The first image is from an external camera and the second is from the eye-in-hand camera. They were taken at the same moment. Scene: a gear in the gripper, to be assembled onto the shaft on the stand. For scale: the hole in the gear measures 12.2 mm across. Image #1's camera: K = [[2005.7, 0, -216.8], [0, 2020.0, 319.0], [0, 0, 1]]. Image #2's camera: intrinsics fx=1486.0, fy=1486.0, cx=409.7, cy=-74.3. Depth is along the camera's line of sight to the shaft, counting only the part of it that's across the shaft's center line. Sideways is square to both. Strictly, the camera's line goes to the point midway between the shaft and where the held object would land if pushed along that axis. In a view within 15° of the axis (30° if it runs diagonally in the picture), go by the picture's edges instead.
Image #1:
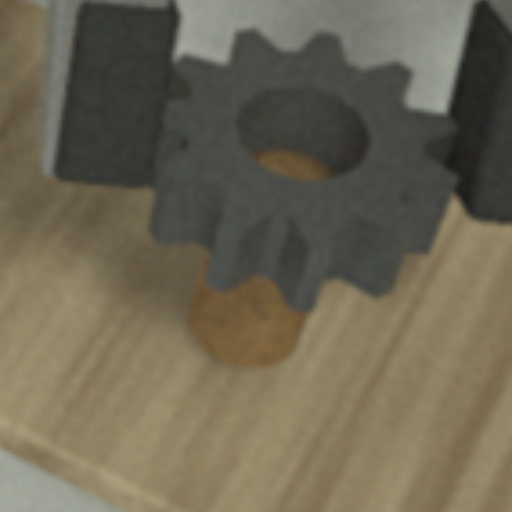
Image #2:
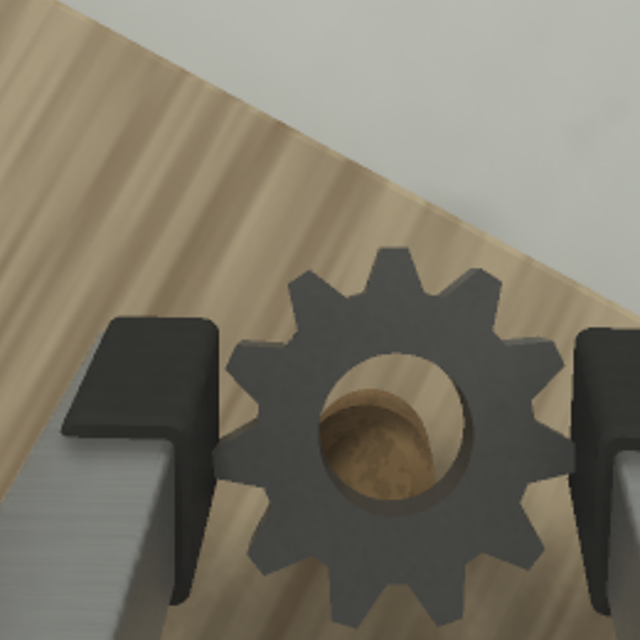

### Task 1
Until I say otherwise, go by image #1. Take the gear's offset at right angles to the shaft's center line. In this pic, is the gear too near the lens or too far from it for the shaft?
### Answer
Too near

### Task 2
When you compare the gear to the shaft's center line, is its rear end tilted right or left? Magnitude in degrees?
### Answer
3° left

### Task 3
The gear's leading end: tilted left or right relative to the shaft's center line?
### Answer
right
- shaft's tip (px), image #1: (300, 170)
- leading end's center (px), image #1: (285, 196)
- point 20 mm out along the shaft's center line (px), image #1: (356, 18)
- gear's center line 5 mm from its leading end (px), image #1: (295, 159)
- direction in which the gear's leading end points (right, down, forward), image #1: [0.00, 0.64, 0.77]
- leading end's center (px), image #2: (391, 423)
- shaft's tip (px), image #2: (364, 480)
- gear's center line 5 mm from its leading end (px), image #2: (394, 429)
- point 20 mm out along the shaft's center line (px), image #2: (358, 515)
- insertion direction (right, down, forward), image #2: [-0.01, 0.24, 0.97]
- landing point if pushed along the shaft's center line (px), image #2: (391, 421)
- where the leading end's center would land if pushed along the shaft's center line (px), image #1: (282, 204)
